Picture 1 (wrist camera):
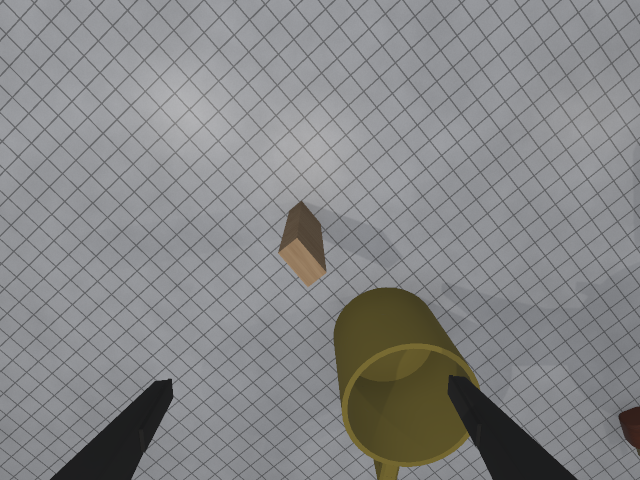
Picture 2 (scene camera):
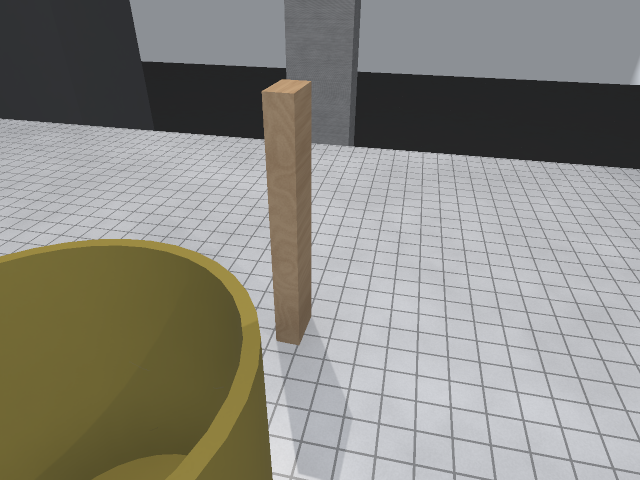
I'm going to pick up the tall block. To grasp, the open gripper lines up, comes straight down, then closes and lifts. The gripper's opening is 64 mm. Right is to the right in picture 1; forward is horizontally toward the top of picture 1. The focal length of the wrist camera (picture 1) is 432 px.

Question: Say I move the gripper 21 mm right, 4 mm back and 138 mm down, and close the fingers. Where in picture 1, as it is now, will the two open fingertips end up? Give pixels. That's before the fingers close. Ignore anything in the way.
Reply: (289, 249) and (406, 249)

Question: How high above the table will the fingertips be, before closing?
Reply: 102 mm

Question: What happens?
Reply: A finger hits the tall block on the way in.

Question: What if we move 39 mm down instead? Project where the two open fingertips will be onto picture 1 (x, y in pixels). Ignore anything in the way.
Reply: (210, 317) and (410, 315)

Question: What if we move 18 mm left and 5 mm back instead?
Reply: (95, 409) and (369, 405)

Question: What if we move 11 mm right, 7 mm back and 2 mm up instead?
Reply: (221, 419) and (496, 414)

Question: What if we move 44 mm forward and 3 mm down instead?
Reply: (159, 198) and (458, 196)

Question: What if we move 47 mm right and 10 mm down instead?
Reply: (368, 363) and (615, 360)

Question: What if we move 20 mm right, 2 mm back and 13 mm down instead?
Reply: (266, 364) and (508, 361)

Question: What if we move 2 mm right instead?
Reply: (183, 387) and (458, 383)
